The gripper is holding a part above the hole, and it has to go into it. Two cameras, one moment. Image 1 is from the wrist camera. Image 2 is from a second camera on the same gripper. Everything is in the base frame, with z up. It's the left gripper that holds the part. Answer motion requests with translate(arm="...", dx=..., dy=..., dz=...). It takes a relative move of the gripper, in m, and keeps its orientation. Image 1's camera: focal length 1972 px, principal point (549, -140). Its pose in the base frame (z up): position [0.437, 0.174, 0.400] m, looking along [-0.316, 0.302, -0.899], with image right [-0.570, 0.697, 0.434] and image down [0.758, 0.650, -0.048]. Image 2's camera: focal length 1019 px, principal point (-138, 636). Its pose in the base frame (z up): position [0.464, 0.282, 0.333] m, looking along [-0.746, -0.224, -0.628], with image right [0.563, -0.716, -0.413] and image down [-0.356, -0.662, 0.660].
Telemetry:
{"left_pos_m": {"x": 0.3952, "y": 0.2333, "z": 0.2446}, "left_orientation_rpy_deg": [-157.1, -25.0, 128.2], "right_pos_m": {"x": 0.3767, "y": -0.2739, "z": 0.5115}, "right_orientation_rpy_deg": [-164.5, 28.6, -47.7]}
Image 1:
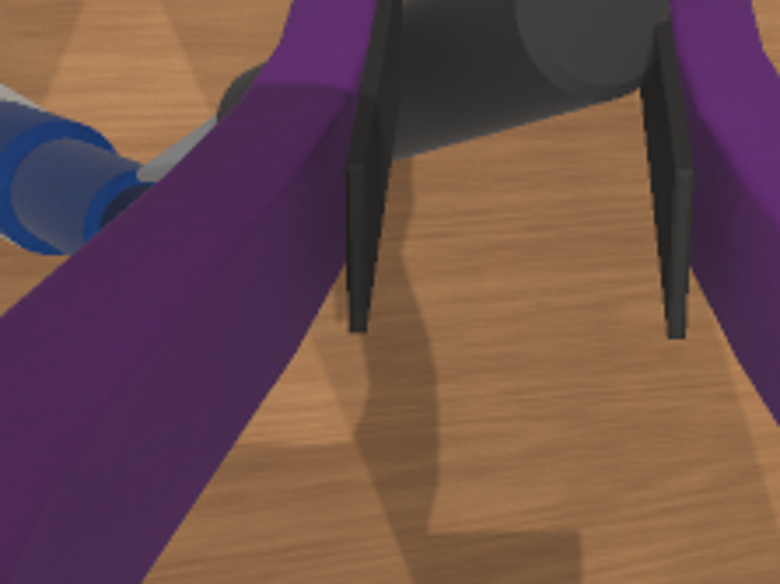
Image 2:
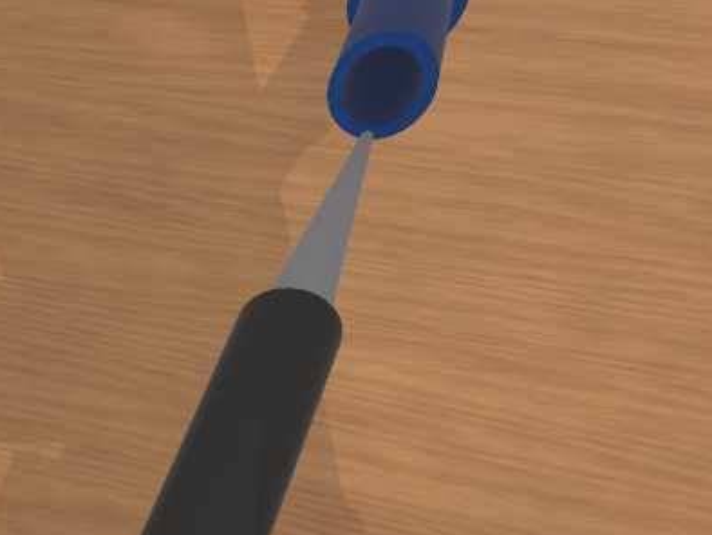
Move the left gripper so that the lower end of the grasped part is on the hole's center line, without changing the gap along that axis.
translate(arm="left", dx=0.0053, dy=0.0046, dz=0.0000)
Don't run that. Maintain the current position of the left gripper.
translate(arm="left", dx=0.0000, dy=0.0000, dz=0.0000)
